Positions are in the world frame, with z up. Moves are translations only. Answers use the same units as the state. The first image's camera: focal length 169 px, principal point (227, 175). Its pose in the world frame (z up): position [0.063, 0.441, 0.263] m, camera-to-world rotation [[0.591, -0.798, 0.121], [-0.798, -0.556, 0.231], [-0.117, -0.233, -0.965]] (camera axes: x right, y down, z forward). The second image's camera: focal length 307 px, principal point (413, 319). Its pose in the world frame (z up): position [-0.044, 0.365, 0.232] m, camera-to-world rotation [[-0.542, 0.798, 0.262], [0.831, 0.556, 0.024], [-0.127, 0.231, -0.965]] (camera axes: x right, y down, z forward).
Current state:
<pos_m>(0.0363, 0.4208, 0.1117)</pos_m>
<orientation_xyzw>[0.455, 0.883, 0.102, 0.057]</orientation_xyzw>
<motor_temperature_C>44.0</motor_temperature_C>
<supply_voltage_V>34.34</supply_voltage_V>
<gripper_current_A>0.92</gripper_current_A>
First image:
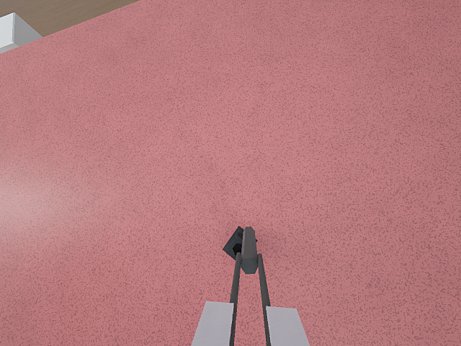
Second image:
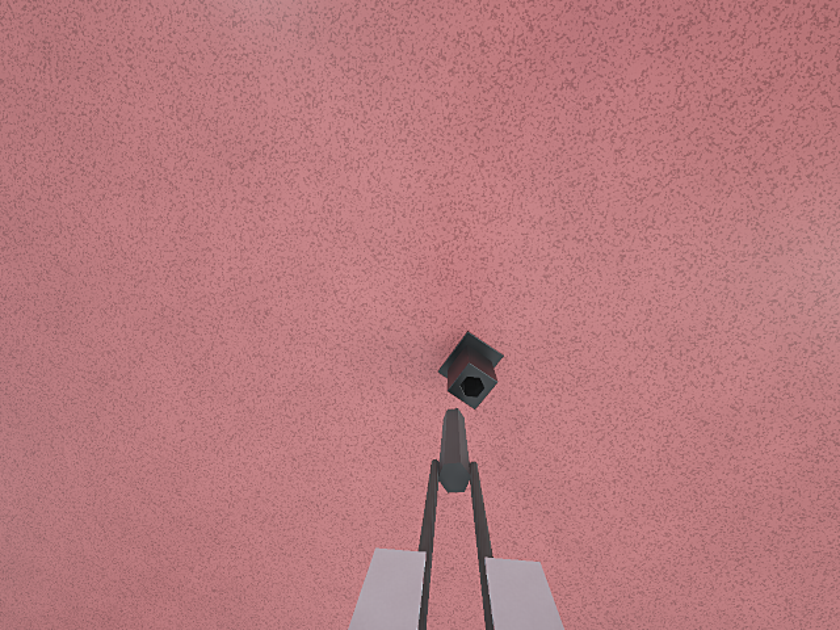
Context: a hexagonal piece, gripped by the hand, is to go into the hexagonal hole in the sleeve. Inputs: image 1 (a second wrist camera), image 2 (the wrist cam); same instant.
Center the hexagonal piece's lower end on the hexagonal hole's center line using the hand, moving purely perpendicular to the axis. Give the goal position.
(0.0115, 0.4184, 0.1117)
